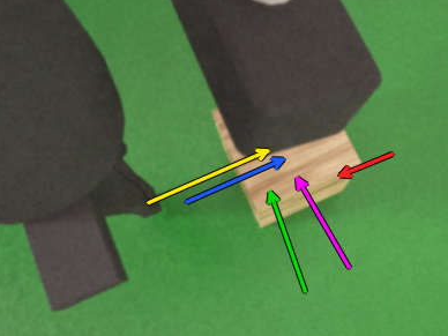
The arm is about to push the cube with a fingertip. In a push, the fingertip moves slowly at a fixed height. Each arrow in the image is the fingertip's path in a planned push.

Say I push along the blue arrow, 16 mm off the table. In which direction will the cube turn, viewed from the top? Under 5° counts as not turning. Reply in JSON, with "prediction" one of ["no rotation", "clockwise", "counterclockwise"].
{"prediction": "no rotation"}
